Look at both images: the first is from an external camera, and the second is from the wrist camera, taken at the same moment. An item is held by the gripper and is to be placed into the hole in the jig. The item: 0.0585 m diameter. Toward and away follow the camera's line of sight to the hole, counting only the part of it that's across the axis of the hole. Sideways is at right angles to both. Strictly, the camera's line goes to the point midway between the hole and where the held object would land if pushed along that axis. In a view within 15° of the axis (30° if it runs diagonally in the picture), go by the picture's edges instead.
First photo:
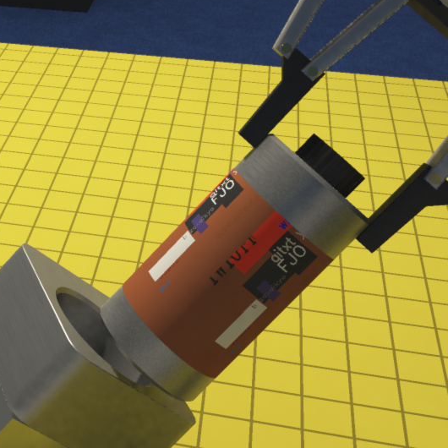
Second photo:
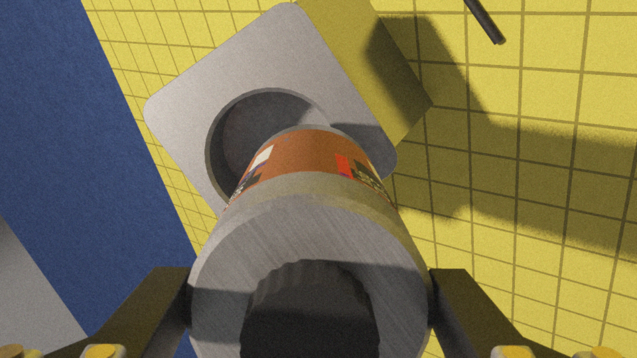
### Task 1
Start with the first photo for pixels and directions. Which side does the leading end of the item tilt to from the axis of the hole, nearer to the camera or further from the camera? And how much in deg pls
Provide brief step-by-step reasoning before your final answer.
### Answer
If it were straight, the item would be seen about 76° from end-on
It's seen about 76° from end-on
Its rear end leans 76 - 76 = 0°
=> 0 deg

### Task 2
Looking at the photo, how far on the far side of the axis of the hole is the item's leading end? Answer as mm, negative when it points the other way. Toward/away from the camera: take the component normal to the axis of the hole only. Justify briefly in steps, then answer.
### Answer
The first photo: leading end at [144, 355], hole at [105, 335]
The second photo: leading end at [311, 187], hole at [273, 157]
Let g be the gap along the axis, d the offset away from the first photo's camera, and s the offset to the right in the first photo
s ≈ 19.0 mm
In the first photo it looks 6.3 mm out along the axis: 0.96 g + 0.26 d - 0.01 s = 6.3
In the second photo it looks 7.0 mm out along the axis: 0.22 g - 0.95 d - 0.22 s = 7.0
Solving: g = 9.4 mm, d = -9.6 mm
=> -9.6
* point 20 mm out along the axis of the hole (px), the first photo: [133, 305]
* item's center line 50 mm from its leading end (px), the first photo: [219, 278]
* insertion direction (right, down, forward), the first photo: [-0.66, 0.74, 0.17]
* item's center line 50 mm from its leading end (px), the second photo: [310, 224]
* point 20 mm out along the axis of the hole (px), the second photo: [269, 166]
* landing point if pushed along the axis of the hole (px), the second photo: [311, 182]
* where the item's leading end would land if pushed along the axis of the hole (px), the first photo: [131, 368]
